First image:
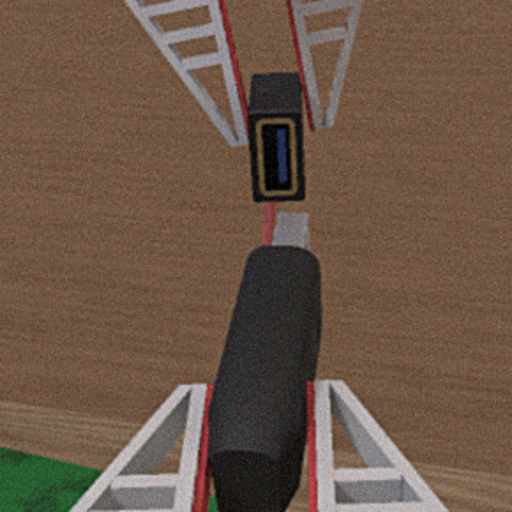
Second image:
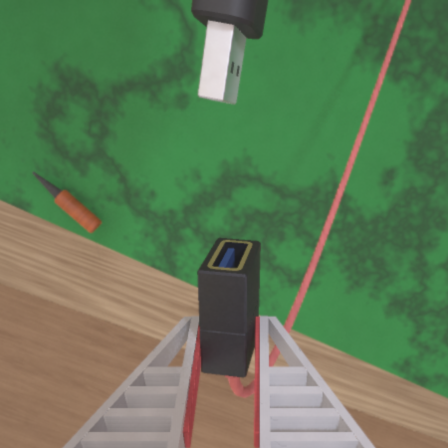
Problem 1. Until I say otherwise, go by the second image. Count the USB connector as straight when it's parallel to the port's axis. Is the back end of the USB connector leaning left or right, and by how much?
Right, 10°

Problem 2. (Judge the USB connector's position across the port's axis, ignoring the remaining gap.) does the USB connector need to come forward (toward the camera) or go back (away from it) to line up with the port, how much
forward, 3.7 mm

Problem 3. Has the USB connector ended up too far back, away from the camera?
Yes

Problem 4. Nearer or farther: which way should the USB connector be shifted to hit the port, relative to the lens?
Nearer

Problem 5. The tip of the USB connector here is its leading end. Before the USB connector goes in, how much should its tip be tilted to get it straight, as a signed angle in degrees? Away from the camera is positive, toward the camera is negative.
+9°

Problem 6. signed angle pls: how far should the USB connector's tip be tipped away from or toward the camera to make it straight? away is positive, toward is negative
+9°

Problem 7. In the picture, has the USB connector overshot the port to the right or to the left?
It has overshot to the left.
